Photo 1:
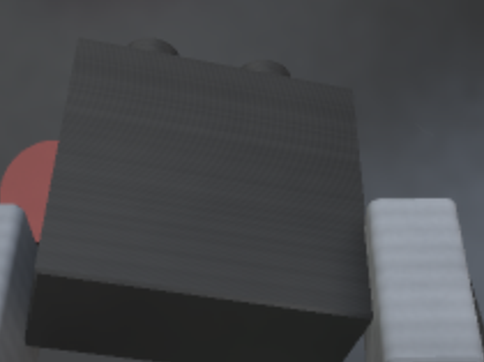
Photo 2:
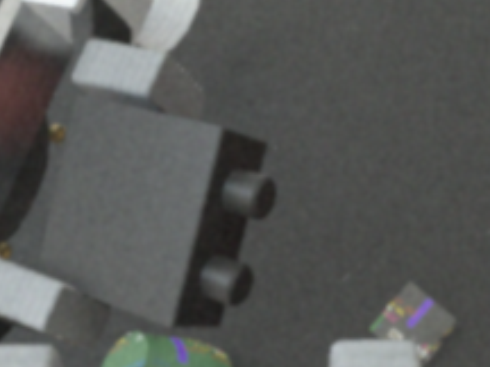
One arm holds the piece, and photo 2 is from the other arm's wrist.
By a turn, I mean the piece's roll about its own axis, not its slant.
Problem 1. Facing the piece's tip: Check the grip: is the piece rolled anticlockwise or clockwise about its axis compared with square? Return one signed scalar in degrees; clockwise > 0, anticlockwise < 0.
-16
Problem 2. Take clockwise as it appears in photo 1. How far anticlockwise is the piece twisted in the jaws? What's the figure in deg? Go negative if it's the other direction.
-16
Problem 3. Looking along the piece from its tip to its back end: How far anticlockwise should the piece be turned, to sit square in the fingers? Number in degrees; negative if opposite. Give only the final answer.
-16
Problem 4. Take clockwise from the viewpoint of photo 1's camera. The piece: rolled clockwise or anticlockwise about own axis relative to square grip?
Clockwise
